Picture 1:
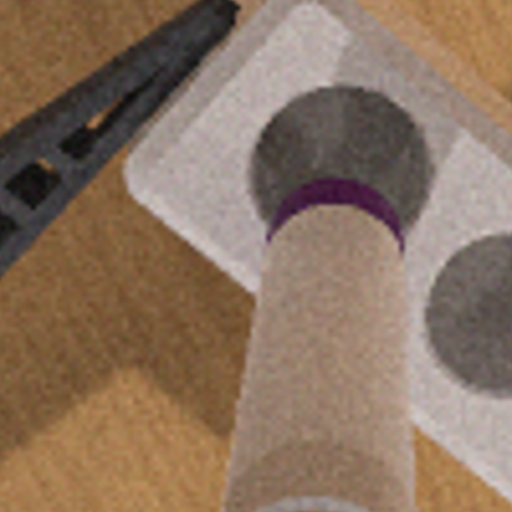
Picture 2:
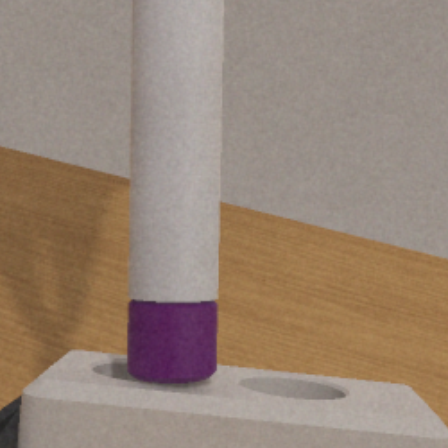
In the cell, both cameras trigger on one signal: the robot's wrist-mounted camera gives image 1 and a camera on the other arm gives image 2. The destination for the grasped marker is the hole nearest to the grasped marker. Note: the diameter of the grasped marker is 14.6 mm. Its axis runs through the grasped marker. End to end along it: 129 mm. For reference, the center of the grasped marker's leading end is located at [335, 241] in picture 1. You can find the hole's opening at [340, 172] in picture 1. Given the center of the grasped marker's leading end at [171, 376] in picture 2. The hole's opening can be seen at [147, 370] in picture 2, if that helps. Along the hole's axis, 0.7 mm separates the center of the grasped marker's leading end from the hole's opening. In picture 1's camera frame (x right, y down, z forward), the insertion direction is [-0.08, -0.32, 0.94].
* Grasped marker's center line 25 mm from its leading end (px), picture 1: [331, 306]
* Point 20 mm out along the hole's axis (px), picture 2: [160, 254]
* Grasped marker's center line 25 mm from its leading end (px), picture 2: [174, 223]
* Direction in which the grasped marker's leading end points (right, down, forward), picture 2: [-0.02, 1.00, 0.06]
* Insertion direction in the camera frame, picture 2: [-0.11, 0.99, 0.06]
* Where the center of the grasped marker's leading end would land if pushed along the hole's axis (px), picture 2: [171, 380]
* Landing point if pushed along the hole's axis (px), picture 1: [335, 239]
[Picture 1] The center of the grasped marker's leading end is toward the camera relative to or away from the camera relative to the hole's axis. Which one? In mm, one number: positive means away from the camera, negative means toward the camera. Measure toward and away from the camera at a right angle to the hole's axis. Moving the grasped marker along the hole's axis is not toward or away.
7.3
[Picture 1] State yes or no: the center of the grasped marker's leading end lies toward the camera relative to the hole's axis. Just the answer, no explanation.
No
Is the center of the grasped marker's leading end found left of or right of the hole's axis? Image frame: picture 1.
Left
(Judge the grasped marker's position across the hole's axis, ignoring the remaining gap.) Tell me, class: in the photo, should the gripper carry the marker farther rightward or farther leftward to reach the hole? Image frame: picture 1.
It should carry it farther rightward.
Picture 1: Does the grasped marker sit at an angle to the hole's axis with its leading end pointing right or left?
Right
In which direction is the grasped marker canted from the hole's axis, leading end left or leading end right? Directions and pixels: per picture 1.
Right
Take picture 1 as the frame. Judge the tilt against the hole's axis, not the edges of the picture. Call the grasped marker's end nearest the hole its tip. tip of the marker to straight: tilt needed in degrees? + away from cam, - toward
-4°
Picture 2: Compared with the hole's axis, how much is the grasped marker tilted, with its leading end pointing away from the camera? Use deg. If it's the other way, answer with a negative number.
-1
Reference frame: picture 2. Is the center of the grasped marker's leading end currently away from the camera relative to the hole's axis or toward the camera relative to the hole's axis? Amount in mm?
6.3 mm toward
